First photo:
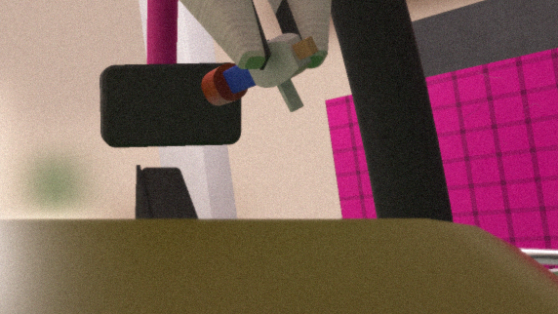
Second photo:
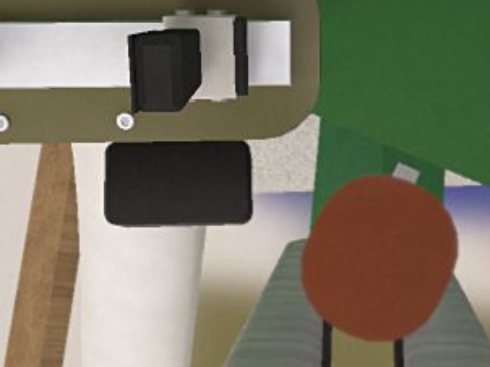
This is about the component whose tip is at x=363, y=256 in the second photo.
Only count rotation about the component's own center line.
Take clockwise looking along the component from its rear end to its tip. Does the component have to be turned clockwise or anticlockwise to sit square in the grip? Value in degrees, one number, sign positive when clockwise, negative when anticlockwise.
-26
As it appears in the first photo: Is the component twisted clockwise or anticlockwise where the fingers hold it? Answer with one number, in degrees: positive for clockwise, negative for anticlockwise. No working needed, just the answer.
-26
